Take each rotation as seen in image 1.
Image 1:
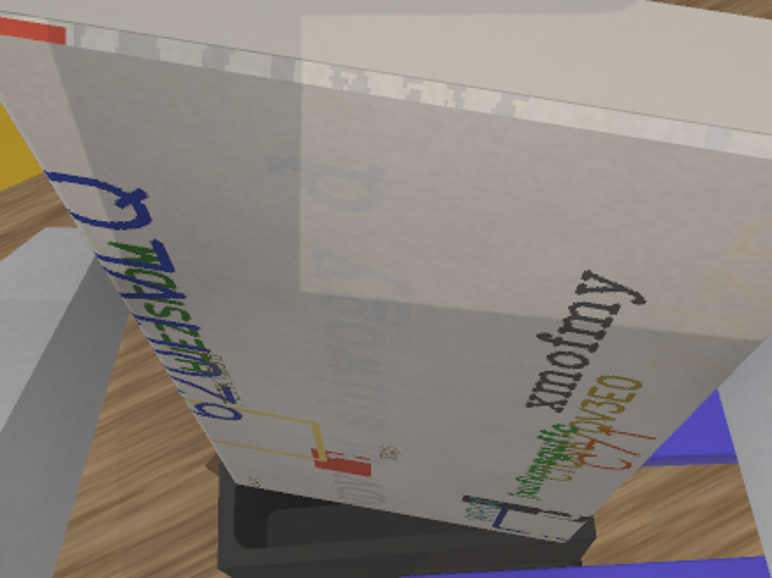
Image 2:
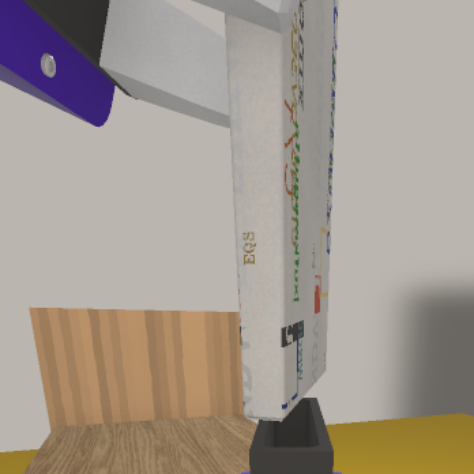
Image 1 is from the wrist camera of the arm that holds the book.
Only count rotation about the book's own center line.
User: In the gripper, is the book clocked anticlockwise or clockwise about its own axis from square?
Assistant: clockwise
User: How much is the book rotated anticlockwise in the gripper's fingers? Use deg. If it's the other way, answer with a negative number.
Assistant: -9
